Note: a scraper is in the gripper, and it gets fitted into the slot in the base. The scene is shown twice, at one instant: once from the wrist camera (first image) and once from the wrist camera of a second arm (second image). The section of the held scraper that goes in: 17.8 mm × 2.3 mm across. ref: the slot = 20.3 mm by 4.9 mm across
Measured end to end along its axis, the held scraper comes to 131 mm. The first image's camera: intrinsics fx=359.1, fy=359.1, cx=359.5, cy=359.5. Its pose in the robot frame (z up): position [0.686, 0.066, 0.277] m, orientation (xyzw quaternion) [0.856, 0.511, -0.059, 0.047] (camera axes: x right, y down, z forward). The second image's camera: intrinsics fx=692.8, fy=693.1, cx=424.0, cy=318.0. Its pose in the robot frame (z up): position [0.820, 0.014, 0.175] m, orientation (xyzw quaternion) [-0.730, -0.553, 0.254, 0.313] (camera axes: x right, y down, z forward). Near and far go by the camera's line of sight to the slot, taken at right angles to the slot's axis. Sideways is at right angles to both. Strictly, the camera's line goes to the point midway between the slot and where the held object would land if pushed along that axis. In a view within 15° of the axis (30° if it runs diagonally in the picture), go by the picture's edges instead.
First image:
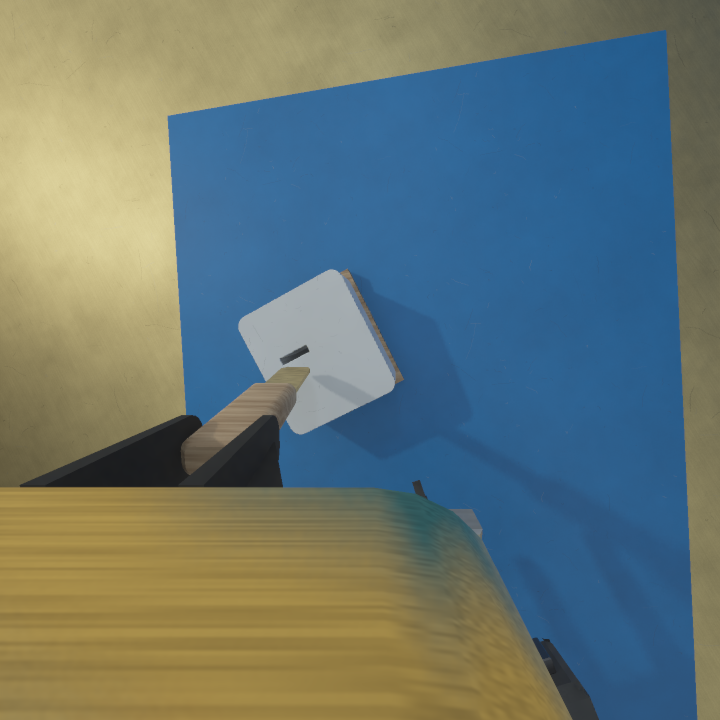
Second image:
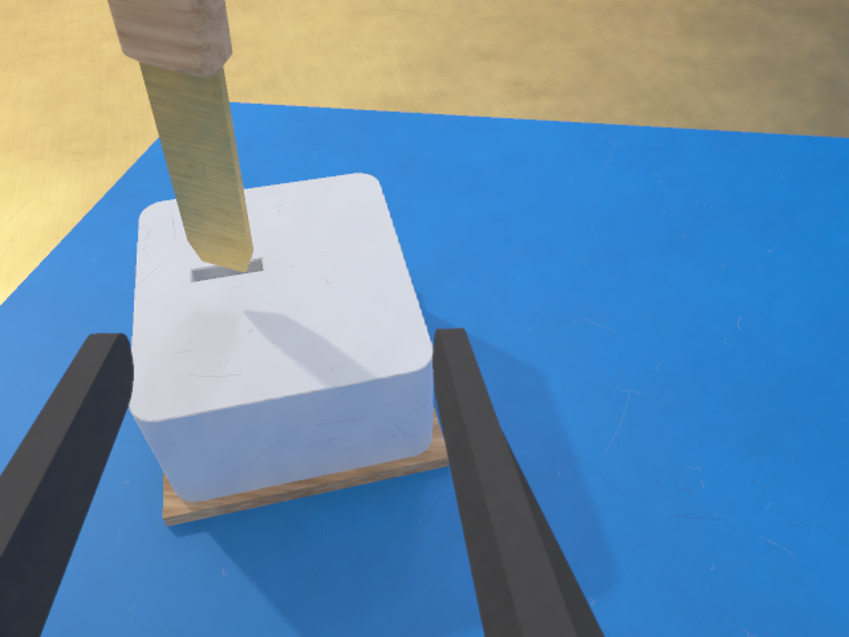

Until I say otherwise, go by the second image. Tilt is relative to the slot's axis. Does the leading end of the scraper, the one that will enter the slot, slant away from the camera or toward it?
away

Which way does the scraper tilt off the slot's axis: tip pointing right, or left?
Left

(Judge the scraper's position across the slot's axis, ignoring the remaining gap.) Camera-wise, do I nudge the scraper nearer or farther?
farther

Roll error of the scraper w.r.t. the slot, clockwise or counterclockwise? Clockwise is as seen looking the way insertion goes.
Clockwise
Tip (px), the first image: (297, 367)
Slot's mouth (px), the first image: (294, 355)
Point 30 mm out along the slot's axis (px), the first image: (279, 359)
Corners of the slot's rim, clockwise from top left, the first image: (279, 358), (306, 344), (309, 351), (283, 365)
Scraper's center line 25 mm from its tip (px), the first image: (290, 376)
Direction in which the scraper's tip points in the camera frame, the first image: [0.00, -0.17, 0.98]
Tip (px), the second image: (224, 265)
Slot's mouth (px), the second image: (227, 269)
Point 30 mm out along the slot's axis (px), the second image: (202, 186)
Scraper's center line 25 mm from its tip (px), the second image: (210, 198)
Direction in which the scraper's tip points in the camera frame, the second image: [-0.09, 0.60, 0.80]
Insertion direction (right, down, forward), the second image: [0.00, 0.67, 0.74]
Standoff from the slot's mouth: 9.2 mm
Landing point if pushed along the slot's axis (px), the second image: (231, 289)
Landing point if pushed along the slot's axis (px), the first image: (301, 365)

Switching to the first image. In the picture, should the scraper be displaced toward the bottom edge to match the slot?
No

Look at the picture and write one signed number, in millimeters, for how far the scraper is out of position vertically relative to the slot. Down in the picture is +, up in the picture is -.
+8.3 mm
